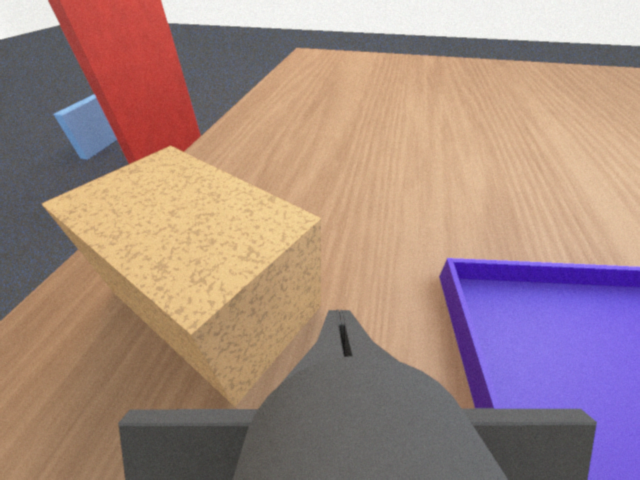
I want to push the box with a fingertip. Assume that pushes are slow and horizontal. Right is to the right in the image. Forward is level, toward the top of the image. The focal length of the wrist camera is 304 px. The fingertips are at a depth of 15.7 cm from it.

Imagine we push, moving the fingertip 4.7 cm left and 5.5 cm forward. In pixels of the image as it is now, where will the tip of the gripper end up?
(262, 248)

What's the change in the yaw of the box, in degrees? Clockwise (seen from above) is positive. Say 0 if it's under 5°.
-8
